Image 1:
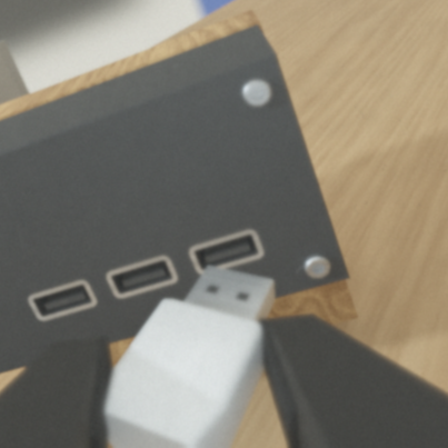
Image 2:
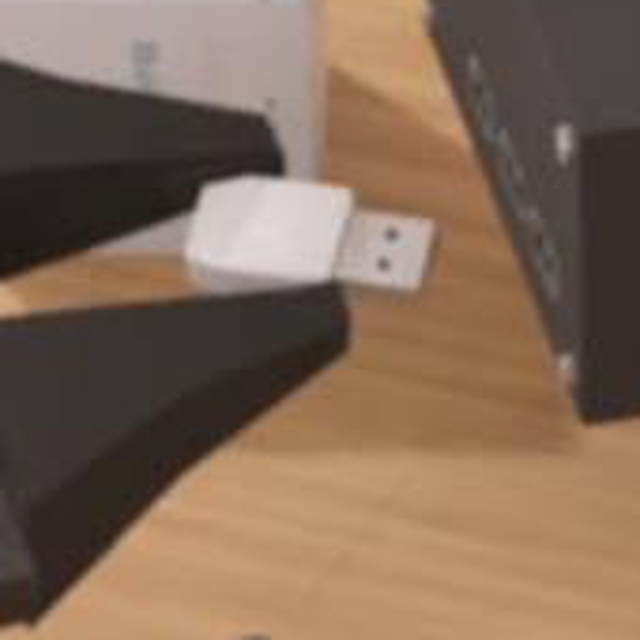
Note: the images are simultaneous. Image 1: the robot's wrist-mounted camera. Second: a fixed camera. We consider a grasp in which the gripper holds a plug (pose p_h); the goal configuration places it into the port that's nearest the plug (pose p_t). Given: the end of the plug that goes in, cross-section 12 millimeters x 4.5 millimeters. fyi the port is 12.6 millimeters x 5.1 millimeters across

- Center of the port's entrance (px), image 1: (226, 252)
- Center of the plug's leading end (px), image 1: (240, 282)
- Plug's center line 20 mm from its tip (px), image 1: (191, 369)
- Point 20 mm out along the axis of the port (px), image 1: (229, 314)
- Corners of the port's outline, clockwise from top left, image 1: (192, 250), (251, 233), (259, 254), (201, 271)
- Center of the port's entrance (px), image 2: (543, 253)
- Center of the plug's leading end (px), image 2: (429, 264)
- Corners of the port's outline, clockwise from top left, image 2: (533, 212), (554, 265), (554, 294), (533, 241)
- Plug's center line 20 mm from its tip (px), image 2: (287, 246)
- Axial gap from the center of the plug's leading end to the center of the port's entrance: 17.0 mm
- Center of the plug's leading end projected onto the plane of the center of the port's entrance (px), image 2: (549, 246)
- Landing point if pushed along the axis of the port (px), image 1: (236, 233)
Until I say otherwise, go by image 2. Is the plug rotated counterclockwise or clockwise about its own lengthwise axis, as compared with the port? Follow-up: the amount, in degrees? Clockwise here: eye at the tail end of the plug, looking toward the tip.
Clockwise, 16 degrees
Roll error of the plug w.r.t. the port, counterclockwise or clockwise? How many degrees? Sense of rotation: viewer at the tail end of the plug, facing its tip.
Clockwise, 16 degrees
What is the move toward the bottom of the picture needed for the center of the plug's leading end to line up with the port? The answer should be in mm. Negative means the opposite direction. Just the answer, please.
0.7
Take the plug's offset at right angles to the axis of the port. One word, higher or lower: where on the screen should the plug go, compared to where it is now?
lower
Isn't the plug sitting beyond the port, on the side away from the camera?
No
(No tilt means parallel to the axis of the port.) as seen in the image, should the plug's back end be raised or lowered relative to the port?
it should be lowered.
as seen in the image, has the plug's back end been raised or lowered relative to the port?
it's been raised.
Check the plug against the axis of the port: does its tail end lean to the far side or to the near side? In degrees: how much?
Far side, 19 degrees
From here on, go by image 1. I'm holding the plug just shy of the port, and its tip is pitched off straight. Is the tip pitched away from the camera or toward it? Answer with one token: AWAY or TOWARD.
TOWARD
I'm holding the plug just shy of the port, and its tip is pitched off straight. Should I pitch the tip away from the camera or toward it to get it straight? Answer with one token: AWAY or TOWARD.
AWAY
